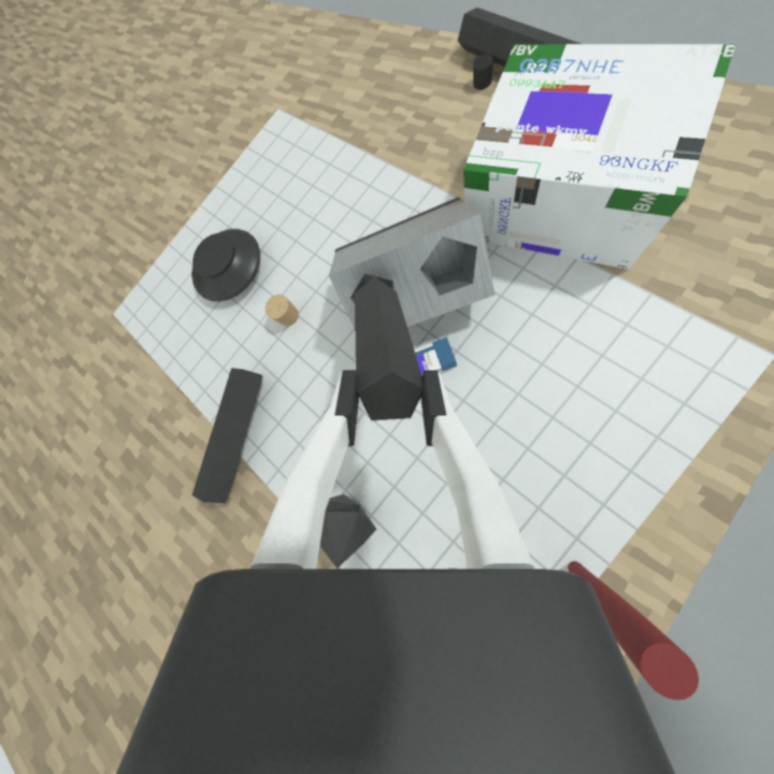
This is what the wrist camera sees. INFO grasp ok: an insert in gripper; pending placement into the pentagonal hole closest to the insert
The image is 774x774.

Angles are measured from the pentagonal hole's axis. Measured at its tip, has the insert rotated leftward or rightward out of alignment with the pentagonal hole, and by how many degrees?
Leftward, 3°
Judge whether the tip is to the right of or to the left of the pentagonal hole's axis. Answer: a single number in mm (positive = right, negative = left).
1.1
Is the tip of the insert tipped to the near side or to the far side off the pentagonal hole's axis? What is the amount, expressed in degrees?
1° to the far side
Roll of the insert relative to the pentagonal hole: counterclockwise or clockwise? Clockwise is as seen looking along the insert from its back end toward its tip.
clockwise
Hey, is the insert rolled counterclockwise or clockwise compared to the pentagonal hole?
clockwise
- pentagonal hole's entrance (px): [374, 296]
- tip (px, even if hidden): [375, 298]
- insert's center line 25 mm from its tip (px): [377, 309]
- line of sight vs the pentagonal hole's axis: 22°
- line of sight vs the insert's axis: 22°
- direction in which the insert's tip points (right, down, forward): [-0.09, -0.59, 0.80]
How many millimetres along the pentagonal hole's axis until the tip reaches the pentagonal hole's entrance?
Unclear from this far: probably 0 to 23 mm. A closer look would settle it.
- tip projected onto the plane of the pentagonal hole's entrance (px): [375, 297]
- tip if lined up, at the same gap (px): [374, 297]
